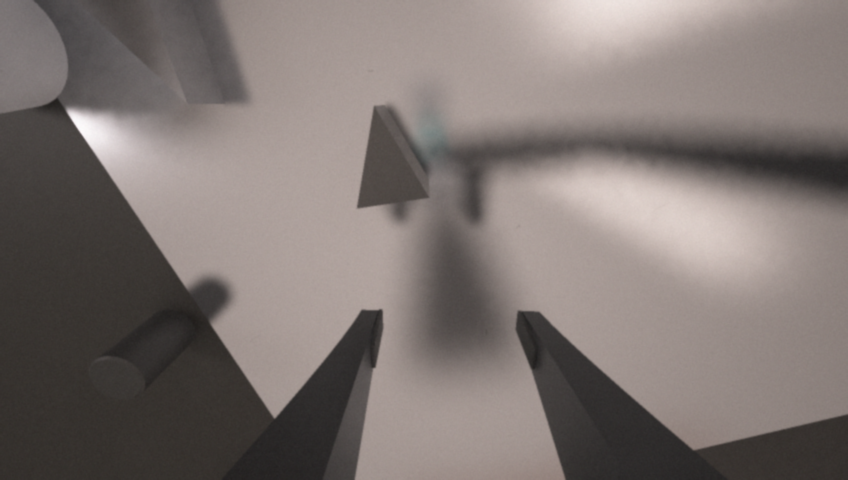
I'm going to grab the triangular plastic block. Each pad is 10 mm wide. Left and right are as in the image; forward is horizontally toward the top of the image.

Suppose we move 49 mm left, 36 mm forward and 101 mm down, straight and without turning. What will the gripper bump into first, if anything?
The table
